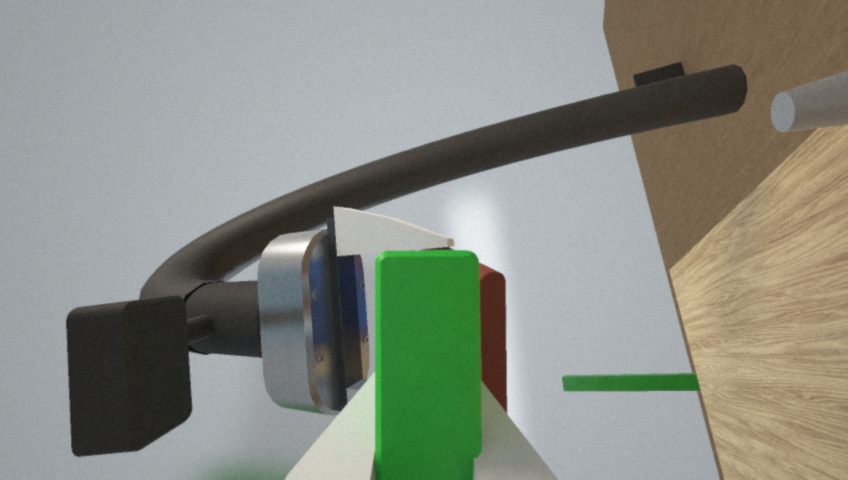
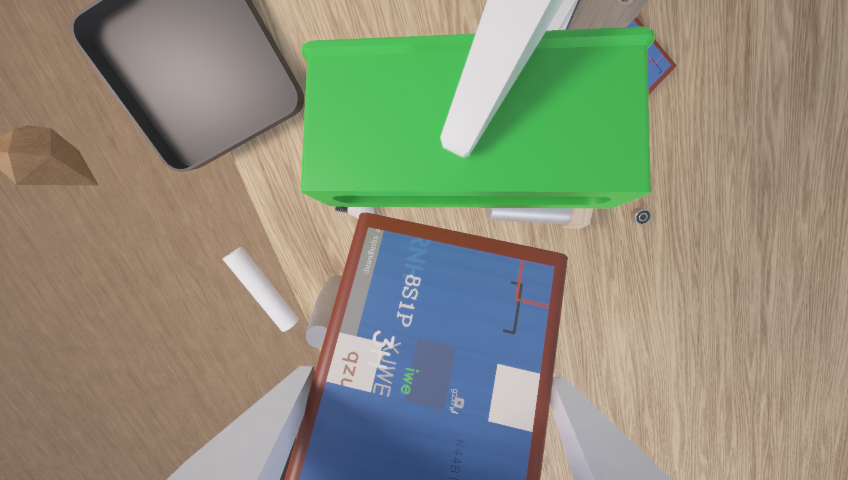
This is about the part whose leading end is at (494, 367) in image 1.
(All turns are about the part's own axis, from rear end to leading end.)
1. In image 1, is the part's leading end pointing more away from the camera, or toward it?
Toward
